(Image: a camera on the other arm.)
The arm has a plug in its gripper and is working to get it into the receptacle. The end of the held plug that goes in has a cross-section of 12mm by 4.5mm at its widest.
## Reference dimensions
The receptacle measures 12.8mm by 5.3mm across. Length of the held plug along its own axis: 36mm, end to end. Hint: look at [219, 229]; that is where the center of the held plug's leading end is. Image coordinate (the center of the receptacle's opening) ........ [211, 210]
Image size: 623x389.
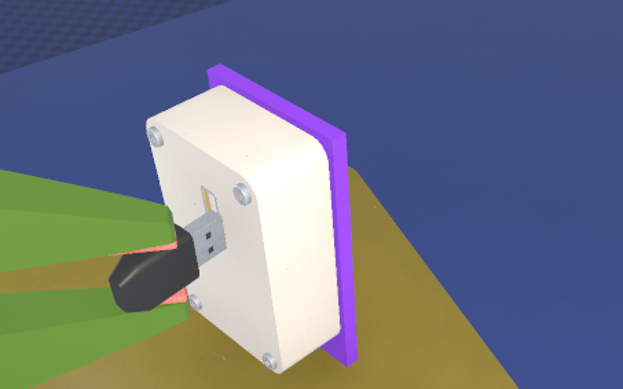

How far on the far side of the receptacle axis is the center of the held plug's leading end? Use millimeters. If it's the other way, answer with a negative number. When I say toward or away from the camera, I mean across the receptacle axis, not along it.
-7

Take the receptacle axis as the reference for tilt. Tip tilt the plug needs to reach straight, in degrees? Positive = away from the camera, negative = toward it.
-3°

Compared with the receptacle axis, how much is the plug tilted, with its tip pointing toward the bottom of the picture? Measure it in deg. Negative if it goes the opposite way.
-3

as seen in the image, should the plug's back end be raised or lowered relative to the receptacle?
it should be raised.

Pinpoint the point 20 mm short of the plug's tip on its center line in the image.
[164, 265]

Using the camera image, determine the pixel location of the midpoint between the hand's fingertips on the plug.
[181, 264]

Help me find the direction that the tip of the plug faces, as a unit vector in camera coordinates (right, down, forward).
[0.66, -0.59, 0.47]

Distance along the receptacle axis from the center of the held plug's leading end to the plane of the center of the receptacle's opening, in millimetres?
4 mm

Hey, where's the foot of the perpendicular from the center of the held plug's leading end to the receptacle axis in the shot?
[200, 216]

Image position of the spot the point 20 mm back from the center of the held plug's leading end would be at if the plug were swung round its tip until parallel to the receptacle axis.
[161, 261]

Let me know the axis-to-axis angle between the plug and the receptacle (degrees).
4
